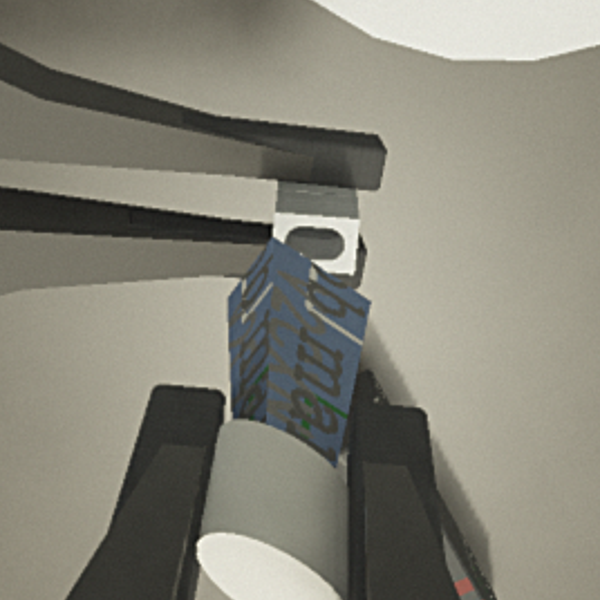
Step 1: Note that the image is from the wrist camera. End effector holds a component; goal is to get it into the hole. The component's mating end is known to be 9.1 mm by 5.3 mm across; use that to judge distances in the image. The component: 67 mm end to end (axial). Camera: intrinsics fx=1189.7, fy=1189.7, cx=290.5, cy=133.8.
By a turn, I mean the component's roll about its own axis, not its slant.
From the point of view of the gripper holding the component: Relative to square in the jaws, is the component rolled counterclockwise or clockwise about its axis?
clockwise

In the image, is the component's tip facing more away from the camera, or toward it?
away
